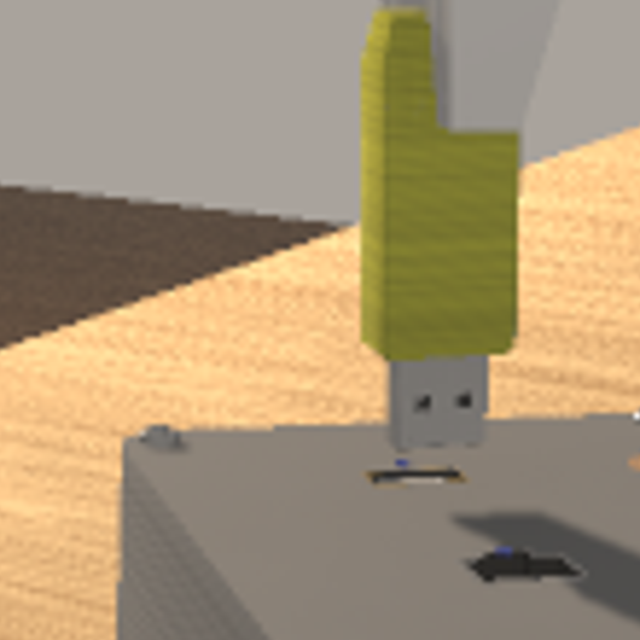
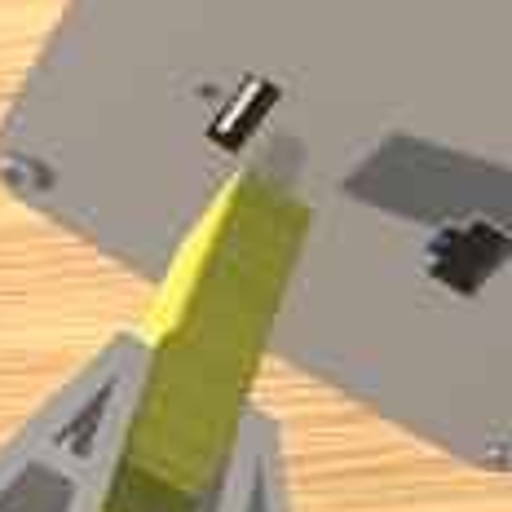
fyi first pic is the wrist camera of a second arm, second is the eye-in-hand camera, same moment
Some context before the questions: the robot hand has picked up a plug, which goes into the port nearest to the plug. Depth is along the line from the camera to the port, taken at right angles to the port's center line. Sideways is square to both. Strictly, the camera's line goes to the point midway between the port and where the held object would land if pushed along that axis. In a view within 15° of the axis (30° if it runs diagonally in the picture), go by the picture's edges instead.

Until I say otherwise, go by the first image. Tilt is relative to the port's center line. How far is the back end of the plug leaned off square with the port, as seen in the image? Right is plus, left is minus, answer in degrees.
-2.2°
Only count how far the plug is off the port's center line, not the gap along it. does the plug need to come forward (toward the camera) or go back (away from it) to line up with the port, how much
back, 6 mm
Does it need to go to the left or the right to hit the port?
left
